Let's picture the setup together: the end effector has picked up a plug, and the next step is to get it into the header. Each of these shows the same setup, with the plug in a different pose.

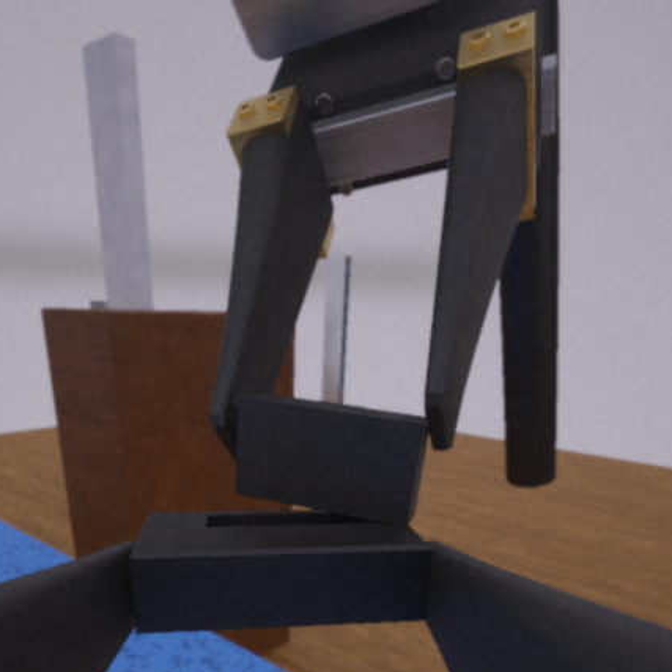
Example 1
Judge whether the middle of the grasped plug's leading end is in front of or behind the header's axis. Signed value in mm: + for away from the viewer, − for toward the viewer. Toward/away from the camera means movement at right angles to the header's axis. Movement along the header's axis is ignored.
1.6
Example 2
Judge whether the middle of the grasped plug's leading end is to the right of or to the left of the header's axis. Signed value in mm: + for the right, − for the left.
5.5
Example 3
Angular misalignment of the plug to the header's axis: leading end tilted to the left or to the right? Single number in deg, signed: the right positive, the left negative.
-4
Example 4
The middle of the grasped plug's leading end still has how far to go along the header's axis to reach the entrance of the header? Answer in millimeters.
2.8 mm

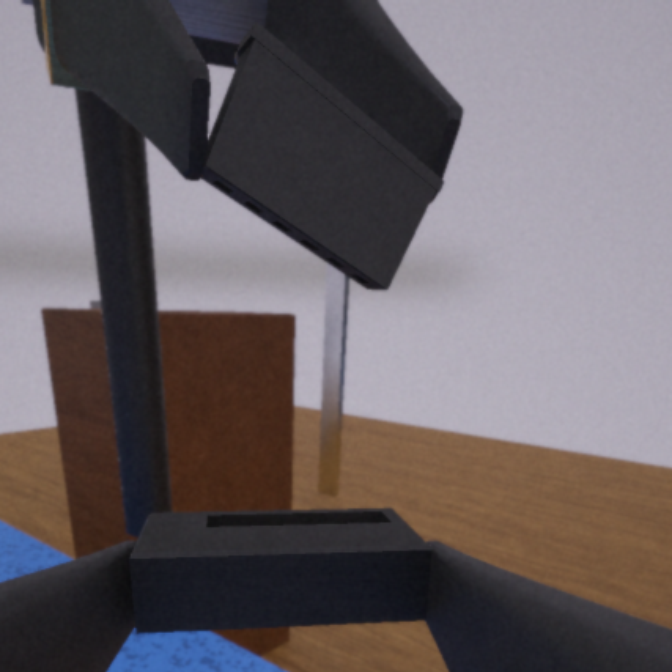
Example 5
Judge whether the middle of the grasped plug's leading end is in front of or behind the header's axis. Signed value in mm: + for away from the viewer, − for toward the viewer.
-2.2
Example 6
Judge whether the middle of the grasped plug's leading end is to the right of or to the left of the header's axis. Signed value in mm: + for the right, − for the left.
-0.8
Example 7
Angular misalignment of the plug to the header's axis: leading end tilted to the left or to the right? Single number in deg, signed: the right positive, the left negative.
-25
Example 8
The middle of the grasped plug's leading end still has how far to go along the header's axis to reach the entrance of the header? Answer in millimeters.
54.4 mm

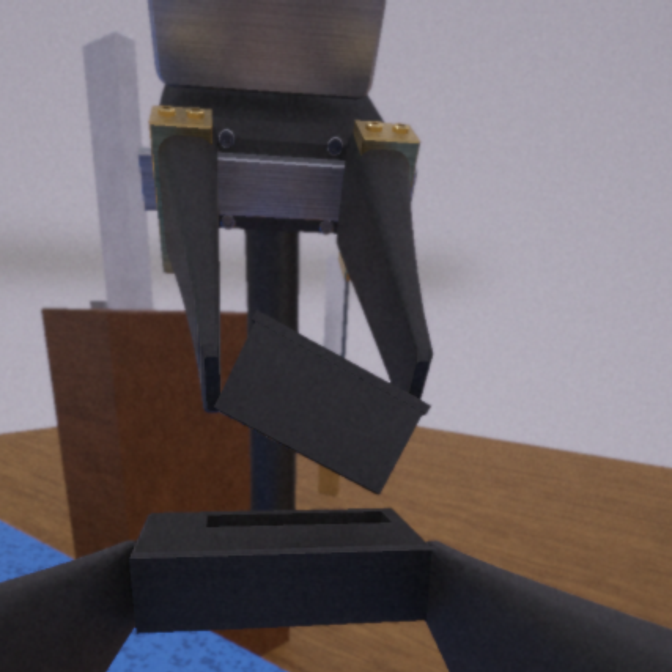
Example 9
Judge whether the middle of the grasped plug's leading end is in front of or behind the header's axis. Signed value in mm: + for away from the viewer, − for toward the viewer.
3.2
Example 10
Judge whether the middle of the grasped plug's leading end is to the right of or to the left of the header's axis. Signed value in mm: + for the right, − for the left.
-0.3
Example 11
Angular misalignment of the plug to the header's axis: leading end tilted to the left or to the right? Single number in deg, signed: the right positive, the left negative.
-27
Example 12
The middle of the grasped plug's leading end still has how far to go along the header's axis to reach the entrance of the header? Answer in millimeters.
13.8 mm

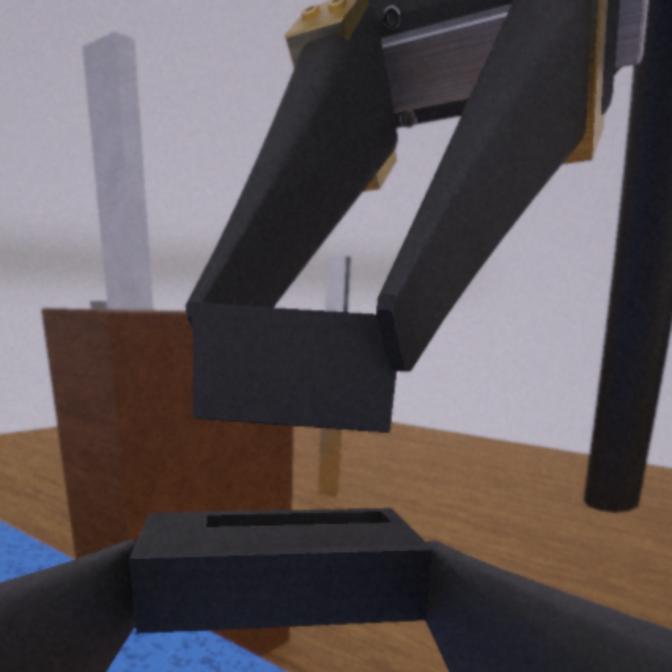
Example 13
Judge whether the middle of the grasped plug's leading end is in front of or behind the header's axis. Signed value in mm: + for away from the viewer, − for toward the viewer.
-2.2
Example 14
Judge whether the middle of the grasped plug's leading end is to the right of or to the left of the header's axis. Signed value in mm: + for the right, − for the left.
-1.3
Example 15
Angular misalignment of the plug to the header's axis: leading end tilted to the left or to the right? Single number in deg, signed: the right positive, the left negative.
-3
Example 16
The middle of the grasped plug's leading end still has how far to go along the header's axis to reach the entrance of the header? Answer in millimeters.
20.8 mm

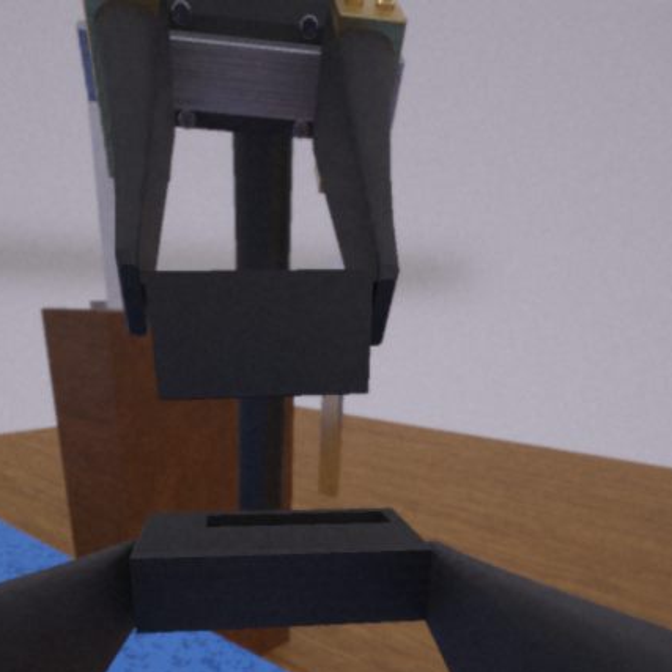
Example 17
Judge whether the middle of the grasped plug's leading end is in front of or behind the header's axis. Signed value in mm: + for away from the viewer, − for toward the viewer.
-6.8
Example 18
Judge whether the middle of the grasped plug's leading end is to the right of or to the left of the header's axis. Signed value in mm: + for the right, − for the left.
-6.9
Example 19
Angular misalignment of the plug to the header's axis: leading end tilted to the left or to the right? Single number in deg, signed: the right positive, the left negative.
1
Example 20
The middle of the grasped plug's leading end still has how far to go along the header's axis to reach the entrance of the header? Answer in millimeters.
26.9 mm

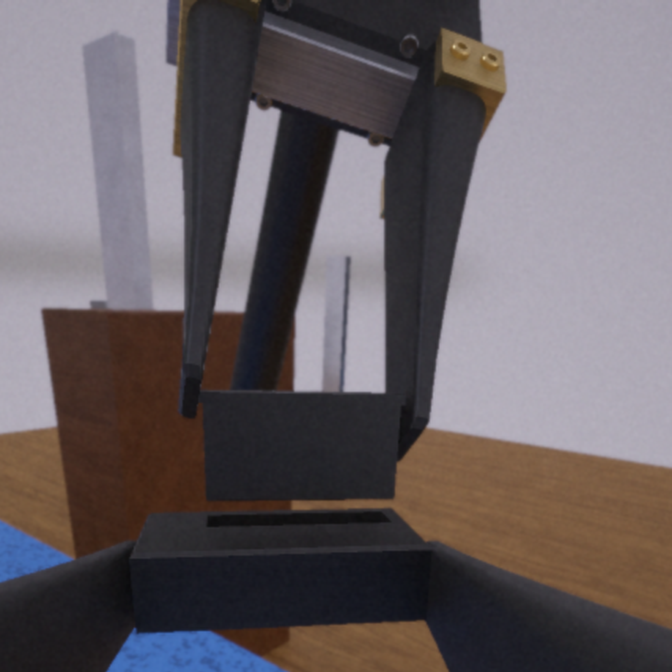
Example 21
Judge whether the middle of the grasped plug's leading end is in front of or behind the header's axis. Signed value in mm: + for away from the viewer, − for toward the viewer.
-2.3
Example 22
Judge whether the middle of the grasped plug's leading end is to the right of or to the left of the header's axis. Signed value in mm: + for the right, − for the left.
0.2
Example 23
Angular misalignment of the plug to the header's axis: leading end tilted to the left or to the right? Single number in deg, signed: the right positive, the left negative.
0
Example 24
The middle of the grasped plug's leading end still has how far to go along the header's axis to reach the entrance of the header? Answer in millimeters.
5.6 mm

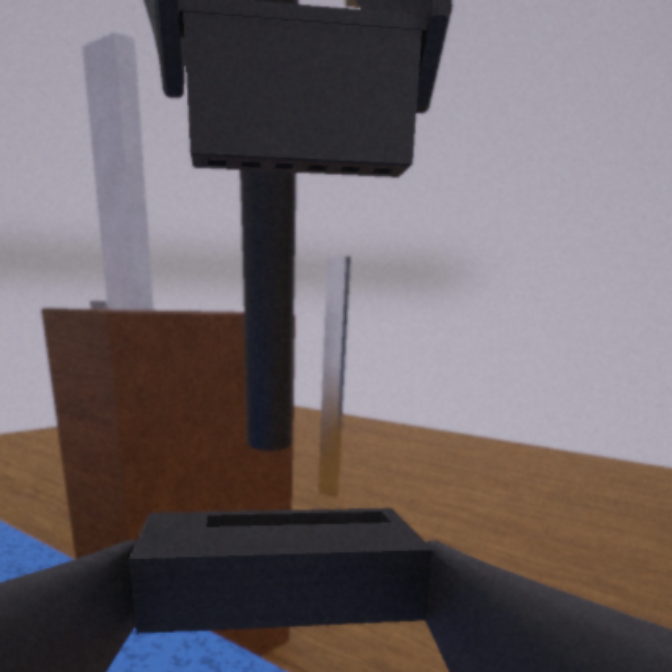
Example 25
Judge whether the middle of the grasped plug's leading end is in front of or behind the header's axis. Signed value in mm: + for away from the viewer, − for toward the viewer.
0.0
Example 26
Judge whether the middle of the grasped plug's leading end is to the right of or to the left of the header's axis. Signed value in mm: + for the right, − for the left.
0.0
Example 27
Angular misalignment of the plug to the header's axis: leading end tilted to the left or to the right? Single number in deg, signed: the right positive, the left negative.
0
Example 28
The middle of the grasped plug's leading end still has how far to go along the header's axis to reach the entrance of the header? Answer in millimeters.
65.7 mm

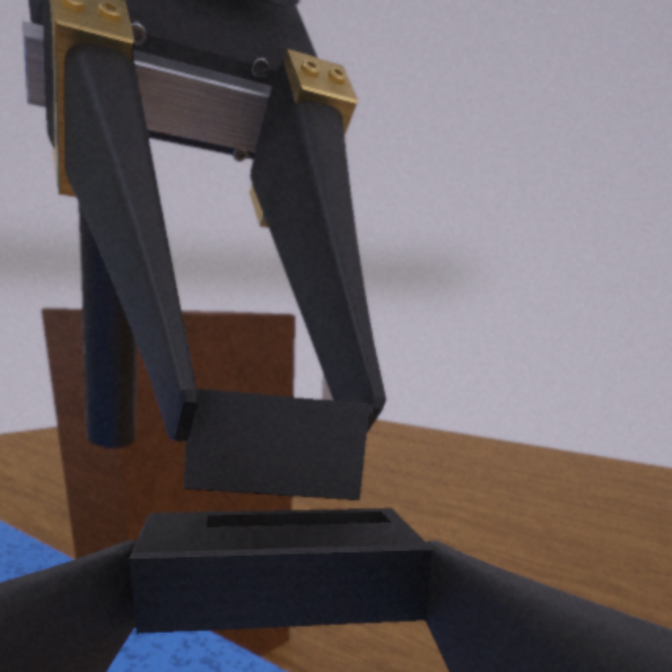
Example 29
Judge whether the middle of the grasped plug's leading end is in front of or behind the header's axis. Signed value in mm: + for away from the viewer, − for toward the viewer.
7.4
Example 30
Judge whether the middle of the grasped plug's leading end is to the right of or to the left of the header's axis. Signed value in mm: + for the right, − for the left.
-5.7
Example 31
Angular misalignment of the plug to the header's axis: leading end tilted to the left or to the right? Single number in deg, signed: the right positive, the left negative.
-4
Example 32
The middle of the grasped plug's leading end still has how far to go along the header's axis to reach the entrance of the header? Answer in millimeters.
4.0 mm
